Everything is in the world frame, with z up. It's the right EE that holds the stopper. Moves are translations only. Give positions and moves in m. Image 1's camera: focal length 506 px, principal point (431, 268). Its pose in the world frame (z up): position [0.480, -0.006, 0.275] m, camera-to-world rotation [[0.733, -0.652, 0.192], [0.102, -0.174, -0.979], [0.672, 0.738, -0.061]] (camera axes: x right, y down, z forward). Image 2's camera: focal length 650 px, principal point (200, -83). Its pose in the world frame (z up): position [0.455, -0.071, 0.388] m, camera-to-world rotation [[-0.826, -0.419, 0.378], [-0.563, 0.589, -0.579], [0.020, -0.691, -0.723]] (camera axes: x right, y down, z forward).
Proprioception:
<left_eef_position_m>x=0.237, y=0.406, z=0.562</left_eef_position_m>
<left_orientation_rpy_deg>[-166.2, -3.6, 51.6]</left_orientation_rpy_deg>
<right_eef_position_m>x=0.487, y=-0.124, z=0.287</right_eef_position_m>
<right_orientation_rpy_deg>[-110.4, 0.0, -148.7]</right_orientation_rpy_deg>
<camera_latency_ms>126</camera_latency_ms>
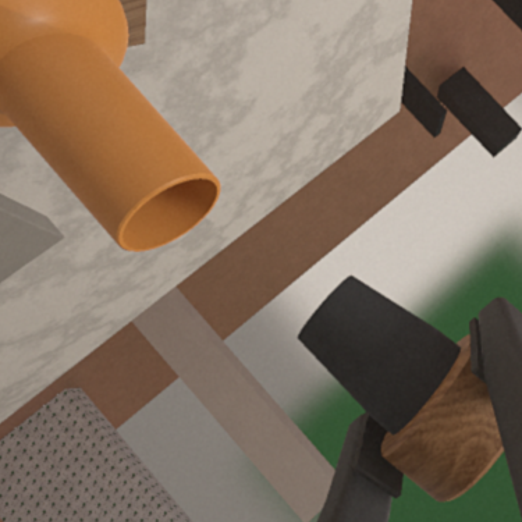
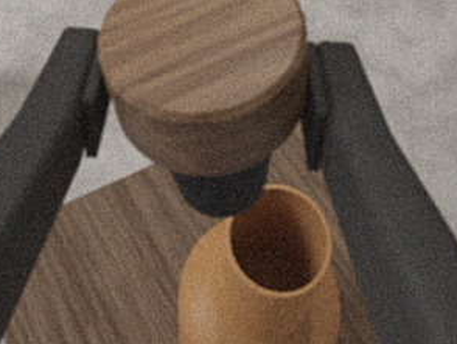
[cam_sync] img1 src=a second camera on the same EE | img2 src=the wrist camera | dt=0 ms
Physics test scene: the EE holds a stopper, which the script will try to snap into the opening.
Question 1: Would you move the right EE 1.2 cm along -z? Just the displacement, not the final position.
x=0.000, y=0.000, z=-0.012

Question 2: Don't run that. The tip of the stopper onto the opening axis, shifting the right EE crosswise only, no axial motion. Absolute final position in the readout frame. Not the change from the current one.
x=0.474, y=-0.134, z=0.287
